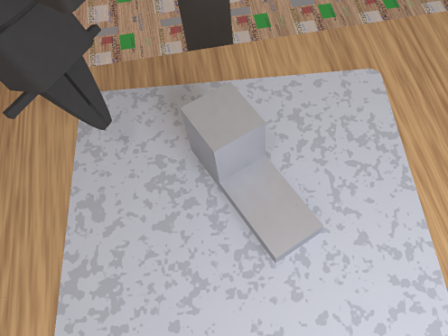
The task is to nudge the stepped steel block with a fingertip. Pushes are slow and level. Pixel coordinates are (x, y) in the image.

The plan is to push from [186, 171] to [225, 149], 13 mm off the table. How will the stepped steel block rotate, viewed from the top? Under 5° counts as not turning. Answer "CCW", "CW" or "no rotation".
CW
